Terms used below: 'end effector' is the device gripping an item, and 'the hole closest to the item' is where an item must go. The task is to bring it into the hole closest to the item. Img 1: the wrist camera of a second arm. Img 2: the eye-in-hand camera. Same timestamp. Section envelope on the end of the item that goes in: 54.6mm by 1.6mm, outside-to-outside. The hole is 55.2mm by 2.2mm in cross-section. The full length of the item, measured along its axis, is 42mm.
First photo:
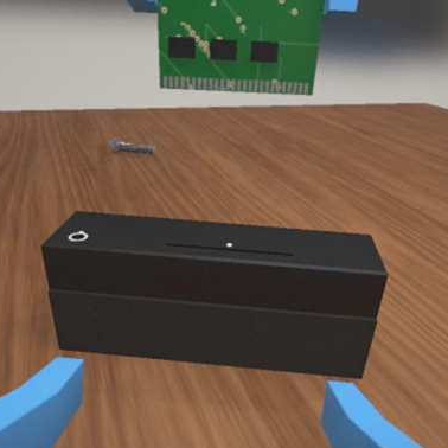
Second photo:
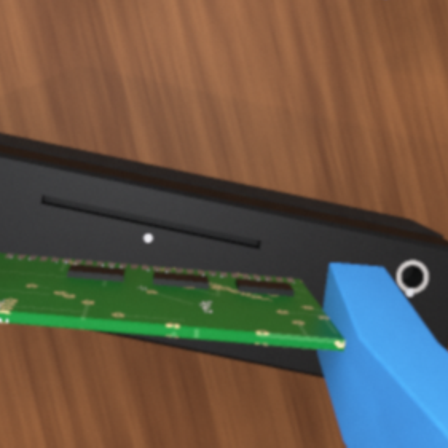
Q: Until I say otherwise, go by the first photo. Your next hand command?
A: Roll the item 7 deg clockwise, as seen from its back end. Then guide it straight in.
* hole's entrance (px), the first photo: (228, 249)
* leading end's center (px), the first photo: (236, 91)
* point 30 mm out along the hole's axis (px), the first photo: (231, 182)
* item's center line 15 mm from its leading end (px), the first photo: (239, 44)
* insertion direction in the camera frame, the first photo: [-0.05, 0.85, 0.52]
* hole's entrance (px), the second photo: (151, 222)
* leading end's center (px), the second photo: (149, 270)
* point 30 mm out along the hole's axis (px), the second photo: (150, 241)
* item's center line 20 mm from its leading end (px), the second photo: (147, 293)
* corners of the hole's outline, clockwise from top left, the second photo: (43, 195), (260, 240), (258, 249), (41, 203)
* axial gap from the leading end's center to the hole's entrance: 63.5 mm
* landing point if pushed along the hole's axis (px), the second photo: (151, 221)
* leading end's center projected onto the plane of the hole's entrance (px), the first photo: (228, 249)
